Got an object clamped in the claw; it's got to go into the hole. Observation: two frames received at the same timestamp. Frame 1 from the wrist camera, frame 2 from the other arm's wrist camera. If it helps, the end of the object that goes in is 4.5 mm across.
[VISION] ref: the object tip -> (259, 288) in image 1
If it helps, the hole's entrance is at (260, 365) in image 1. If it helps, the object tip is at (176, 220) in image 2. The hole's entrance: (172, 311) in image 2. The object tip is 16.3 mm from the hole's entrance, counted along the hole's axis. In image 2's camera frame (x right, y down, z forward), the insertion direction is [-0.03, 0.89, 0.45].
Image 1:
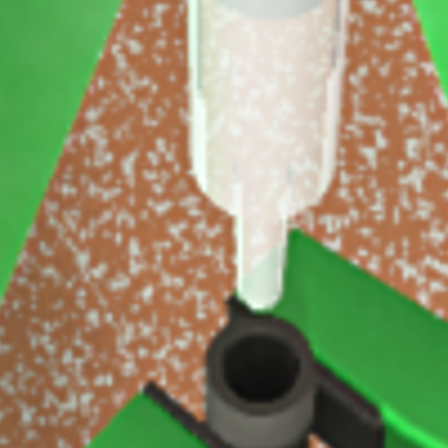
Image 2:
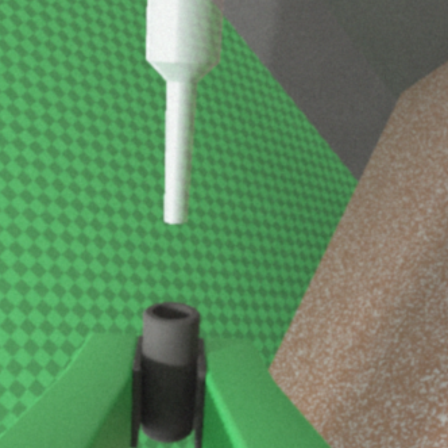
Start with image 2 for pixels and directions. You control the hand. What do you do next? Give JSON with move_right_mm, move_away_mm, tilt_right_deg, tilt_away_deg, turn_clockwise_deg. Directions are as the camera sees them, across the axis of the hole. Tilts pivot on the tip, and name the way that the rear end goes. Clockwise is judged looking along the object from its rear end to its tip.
{"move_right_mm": 0.0, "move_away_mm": -0.3, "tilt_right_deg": 0, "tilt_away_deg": 0, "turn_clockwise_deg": 0}
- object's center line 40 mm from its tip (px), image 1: (266, 54)
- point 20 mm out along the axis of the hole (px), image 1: (262, 272)
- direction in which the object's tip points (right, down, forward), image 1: [0.01, 0.62, 0.79]
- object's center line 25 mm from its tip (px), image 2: (183, 57)
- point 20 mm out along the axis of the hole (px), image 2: (176, 198)
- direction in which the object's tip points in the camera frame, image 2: [-0.03, 0.89, 0.45]
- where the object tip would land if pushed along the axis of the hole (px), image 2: (172, 311)
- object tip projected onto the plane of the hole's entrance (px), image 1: (257, 363)
